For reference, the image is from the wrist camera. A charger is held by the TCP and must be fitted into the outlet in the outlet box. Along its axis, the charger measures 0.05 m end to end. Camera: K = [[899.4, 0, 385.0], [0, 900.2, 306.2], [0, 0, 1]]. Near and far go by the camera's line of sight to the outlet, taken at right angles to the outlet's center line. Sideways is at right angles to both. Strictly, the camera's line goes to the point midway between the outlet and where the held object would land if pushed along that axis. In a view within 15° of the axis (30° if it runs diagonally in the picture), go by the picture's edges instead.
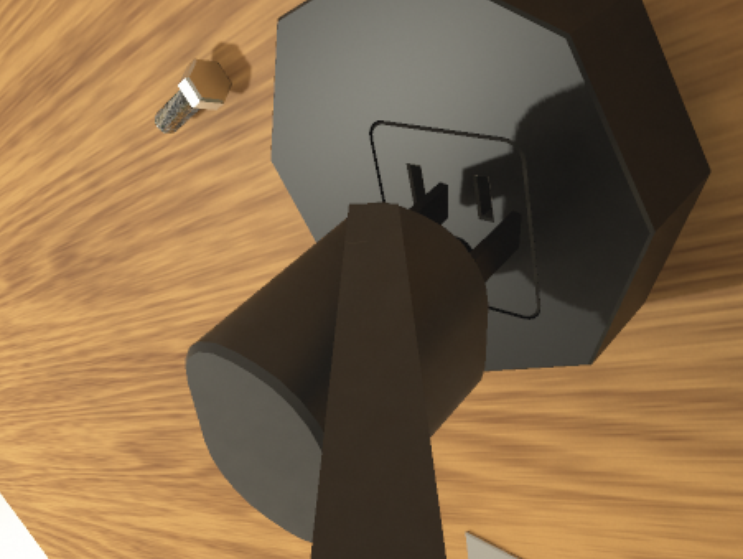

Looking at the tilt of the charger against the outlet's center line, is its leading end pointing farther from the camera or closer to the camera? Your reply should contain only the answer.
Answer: Closer
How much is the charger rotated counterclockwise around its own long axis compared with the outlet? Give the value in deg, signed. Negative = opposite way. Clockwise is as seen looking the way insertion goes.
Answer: -12.3
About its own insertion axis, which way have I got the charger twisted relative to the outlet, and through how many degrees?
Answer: Clockwise, through 12.3 degrees.
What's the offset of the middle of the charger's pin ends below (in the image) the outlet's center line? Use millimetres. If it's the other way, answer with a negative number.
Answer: +5
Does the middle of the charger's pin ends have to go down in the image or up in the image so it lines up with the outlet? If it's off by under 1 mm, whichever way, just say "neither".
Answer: Up
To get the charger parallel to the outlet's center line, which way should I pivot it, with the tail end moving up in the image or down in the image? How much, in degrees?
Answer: Up, 2.6°
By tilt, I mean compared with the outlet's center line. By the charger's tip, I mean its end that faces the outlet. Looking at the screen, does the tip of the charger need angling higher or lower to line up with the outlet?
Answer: Lower
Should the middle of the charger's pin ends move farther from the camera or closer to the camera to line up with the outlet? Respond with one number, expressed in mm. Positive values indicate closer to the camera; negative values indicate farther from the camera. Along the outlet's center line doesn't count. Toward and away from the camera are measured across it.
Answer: -4
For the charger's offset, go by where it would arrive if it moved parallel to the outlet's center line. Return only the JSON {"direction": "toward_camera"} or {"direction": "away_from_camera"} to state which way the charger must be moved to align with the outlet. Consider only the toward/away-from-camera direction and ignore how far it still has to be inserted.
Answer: {"direction": "away_from_camera"}
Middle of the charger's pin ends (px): [479, 239]
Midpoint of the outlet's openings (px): [454, 221]
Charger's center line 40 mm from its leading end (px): [311, 403]
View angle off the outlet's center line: 47.0°
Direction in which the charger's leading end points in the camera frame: [0.60, -0.57, 0.56]
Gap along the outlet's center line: 2 mm
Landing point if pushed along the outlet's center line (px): [486, 233]
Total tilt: 3.2°
